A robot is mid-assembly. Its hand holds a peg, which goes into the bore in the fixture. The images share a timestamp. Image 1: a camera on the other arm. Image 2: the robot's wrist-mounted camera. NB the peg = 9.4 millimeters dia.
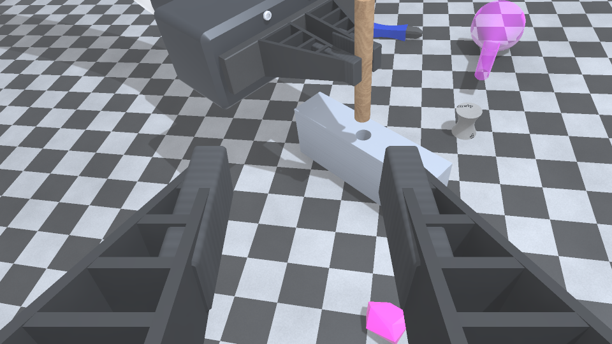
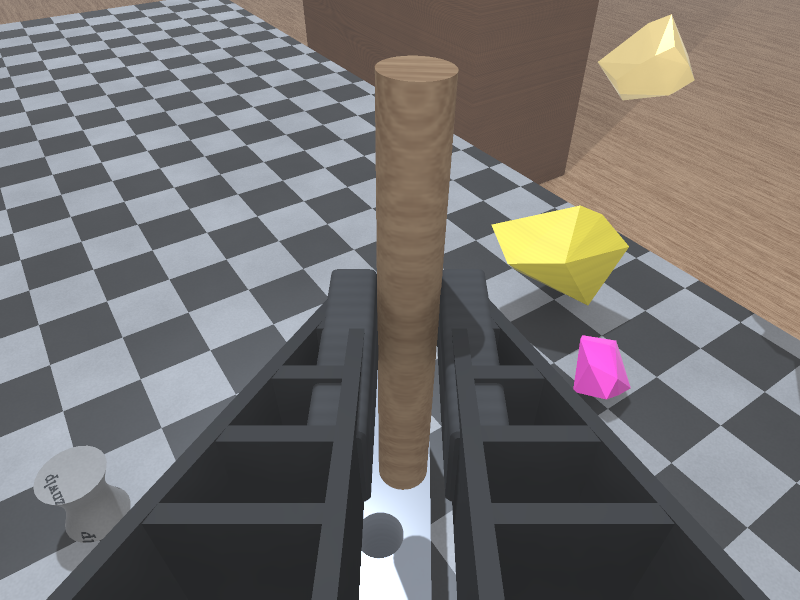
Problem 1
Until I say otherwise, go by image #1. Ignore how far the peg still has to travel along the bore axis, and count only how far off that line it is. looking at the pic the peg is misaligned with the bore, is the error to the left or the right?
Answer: to the left

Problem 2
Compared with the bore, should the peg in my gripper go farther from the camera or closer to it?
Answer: It should go farther from the camera.

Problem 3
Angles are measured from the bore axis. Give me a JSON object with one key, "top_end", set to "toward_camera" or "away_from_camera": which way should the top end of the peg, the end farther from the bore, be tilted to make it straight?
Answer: {"top_end": "away_from_camera"}

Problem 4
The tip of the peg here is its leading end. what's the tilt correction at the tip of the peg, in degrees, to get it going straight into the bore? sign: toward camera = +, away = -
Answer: +2.6°

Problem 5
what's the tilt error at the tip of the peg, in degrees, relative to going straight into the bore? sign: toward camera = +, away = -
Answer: -2.6°
